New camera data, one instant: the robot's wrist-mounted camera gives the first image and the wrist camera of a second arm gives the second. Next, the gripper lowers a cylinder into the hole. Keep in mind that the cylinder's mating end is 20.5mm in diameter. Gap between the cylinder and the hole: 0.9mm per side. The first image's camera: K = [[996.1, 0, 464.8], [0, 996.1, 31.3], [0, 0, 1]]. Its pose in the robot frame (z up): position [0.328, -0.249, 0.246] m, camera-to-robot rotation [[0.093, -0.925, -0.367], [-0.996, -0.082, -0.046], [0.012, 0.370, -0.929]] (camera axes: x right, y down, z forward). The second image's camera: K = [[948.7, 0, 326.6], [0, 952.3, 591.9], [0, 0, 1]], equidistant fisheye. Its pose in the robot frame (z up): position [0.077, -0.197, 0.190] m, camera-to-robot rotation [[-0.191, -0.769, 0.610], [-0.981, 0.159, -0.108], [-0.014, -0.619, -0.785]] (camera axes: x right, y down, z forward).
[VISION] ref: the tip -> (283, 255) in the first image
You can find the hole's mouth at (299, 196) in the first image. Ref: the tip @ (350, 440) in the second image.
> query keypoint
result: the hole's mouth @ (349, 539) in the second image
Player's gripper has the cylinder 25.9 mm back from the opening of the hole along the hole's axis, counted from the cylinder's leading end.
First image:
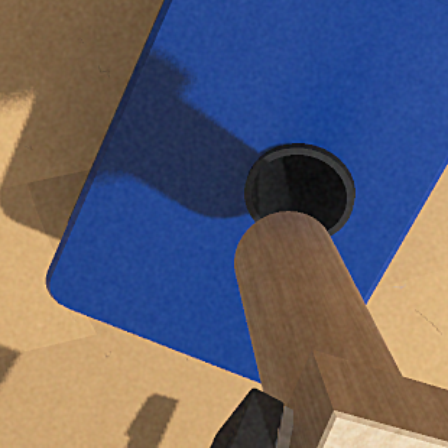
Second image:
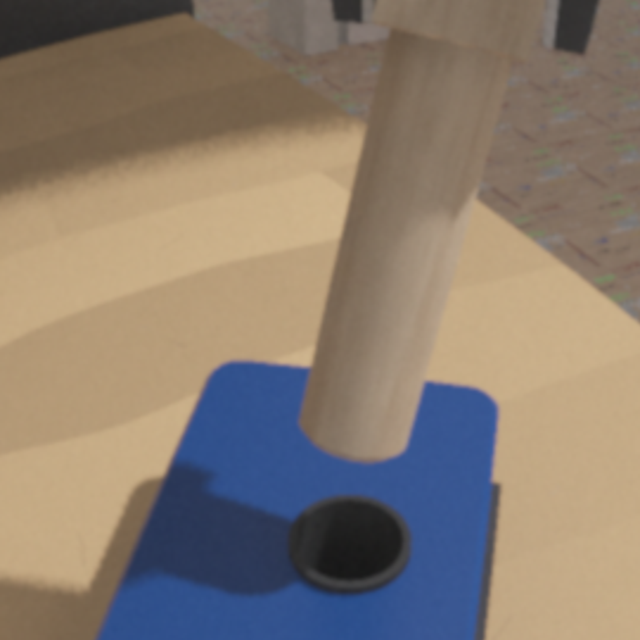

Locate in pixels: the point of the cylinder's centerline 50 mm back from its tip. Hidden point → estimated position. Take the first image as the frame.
(325, 367)
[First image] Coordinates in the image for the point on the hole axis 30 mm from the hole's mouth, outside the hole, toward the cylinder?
(278, 273)
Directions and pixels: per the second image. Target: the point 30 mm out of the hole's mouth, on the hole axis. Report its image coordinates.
(350, 430)
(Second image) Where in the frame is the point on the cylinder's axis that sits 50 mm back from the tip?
(416, 181)
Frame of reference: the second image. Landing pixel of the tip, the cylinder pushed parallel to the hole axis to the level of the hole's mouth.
(349, 533)
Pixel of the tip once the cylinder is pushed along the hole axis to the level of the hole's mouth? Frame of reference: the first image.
(301, 191)
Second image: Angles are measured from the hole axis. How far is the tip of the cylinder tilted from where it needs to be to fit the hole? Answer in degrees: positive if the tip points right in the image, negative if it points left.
-13°
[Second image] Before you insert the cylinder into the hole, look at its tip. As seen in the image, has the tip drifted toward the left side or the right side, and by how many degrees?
The left side, 13 degrees
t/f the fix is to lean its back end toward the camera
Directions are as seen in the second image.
true
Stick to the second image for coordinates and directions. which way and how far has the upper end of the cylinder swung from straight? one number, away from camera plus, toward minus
+17°
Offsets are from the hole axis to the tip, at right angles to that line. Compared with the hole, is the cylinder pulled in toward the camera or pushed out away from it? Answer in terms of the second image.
Pushed out
